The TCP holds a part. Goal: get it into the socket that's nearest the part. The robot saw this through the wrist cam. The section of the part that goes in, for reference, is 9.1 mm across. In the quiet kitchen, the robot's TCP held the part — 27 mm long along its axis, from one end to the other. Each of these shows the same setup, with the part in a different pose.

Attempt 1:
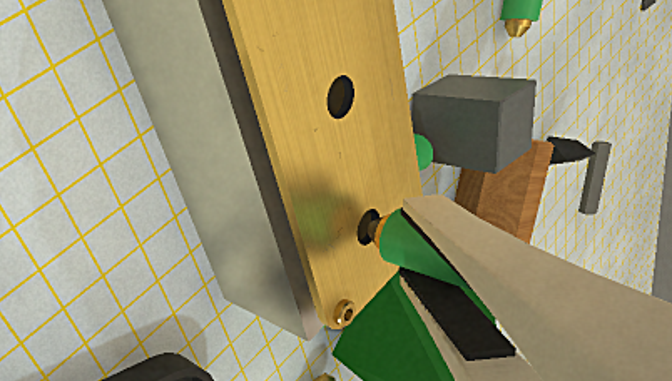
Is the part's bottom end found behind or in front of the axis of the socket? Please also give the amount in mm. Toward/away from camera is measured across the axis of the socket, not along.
0.0 mm
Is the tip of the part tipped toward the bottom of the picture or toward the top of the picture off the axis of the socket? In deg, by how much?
0.0 degrees
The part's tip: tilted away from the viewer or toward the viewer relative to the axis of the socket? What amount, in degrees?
0.0 degrees
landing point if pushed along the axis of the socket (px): [368, 227]

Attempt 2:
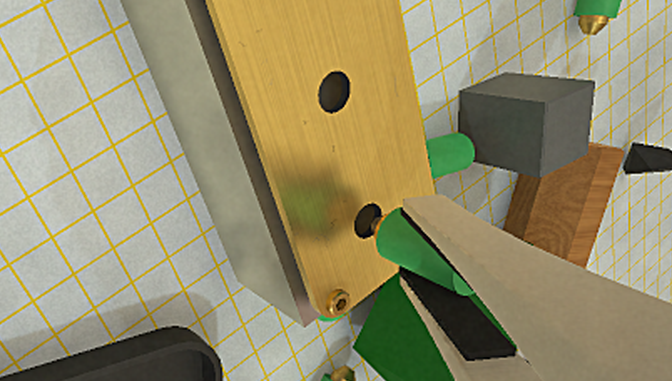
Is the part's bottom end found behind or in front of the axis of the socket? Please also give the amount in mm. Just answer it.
0.0 mm
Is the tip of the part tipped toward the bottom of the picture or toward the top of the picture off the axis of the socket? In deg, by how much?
up, 0.5 degrees
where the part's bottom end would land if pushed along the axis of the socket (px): [368, 221]

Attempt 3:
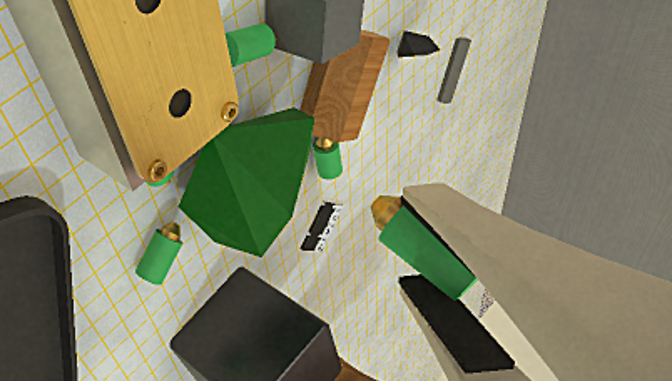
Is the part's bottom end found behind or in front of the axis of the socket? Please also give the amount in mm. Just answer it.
behind, 2.0 mm
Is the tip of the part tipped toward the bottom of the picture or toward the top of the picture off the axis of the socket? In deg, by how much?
up, 11.5 degrees
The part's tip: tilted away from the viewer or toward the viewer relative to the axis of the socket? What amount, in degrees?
toward, 9.9 degrees
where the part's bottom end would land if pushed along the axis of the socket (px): [183, 108]

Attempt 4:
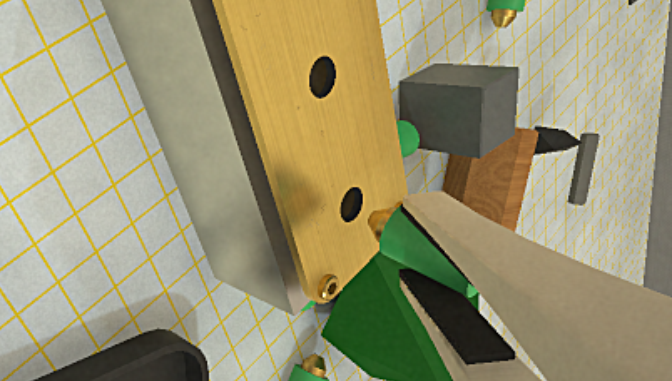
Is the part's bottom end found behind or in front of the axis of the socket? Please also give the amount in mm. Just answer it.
in front, 2.8 mm
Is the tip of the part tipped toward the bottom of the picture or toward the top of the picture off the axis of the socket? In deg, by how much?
up, 9.0 degrees
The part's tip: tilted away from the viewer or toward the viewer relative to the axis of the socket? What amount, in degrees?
toward, 6.8 degrees
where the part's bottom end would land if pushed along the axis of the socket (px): [343, 209]

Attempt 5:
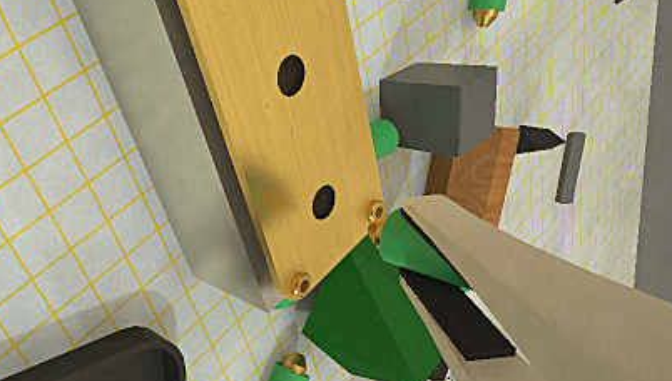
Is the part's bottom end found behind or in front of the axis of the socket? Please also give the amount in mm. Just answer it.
behind, 3.4 mm
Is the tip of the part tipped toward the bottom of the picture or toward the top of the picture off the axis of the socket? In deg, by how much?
0.0 degrees
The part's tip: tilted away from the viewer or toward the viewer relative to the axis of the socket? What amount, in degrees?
0.0 degrees
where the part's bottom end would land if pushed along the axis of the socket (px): [328, 215]

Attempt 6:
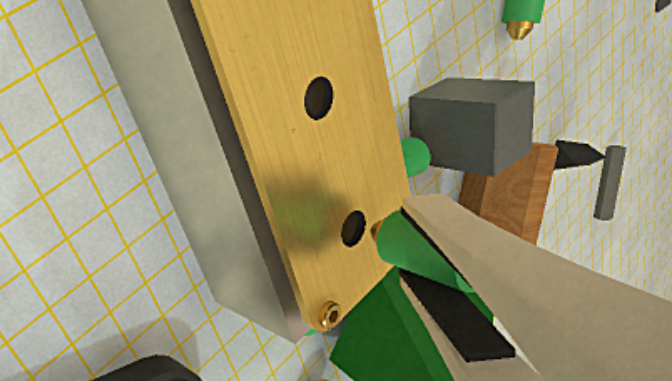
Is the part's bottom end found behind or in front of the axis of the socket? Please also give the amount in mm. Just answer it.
behind, 5.2 mm
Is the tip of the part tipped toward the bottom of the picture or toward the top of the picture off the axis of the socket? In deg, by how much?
up, 1.5 degrees
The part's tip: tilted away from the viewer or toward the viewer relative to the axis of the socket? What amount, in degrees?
away, 7.3 degrees
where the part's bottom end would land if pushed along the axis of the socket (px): [367, 227]

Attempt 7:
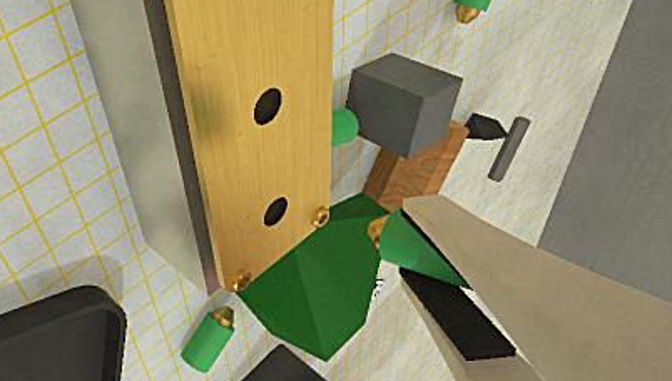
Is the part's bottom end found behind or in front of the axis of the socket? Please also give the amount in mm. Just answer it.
in front, 3.0 mm
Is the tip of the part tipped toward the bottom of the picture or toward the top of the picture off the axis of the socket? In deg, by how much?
down, 12.5 degrees
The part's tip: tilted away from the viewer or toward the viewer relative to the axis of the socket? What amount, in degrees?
away, 9.8 degrees
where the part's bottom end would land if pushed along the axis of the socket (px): [290, 179]

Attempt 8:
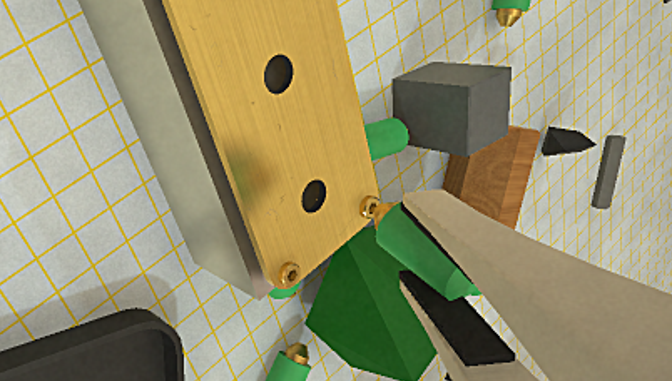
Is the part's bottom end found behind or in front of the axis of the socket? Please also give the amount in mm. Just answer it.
behind, 2.0 mm
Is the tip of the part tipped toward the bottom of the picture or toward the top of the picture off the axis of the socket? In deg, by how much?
up, 15.9 degrees
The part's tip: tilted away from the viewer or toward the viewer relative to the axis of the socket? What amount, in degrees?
0.0 degrees
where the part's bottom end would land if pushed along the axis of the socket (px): [321, 191]
